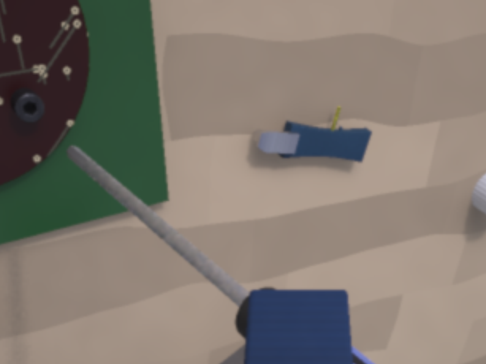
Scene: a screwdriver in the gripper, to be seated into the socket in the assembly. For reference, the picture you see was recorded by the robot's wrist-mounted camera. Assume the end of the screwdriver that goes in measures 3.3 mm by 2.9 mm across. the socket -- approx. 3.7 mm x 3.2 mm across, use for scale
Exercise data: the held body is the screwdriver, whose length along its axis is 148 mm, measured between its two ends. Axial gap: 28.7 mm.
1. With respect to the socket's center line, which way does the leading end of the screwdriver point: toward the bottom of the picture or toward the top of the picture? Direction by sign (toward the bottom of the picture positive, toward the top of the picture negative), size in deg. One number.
1

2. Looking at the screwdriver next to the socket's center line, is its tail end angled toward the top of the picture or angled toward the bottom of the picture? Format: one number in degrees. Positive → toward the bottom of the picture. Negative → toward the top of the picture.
-1

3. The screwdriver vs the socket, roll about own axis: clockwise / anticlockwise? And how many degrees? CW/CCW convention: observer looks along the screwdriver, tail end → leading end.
Hard to tell from this view: somewhere between 1° clockwise and 29° anticlockwise. A closer look or another angle would help.

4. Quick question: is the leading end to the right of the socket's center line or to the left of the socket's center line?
Right

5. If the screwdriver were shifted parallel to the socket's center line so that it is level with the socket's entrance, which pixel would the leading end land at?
(35, 107)

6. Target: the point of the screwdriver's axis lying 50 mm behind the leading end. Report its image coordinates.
(176, 241)

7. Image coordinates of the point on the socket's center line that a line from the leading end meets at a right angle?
(67, 153)

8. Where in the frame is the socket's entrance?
(30, 109)

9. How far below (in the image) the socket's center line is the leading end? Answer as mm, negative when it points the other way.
0.0

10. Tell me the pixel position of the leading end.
(72, 151)

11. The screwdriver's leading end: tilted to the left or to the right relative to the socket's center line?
Left

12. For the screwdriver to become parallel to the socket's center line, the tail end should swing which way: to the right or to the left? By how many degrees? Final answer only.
Left, 5°
